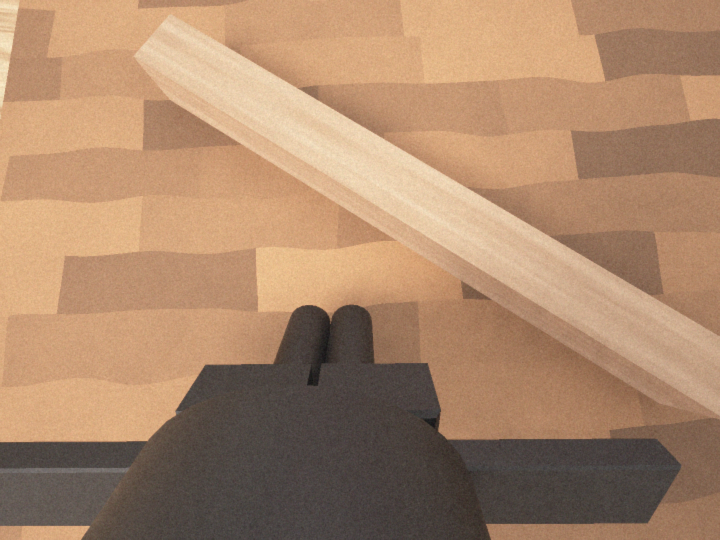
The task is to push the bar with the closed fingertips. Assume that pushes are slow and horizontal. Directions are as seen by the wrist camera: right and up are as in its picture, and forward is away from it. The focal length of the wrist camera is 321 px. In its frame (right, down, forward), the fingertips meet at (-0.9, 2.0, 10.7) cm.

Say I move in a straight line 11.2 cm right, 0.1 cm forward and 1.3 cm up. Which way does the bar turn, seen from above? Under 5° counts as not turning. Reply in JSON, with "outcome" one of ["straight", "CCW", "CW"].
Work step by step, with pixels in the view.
The push goes from (331, 328) to (665, 291).
In the view, it goes mostly right.
The center of mass is at (412, 206).
The push's line passes below the center of mass.
Pushing right, below the center of mass, turns it counterclockwise.
Answer: {"outcome": "CCW"}
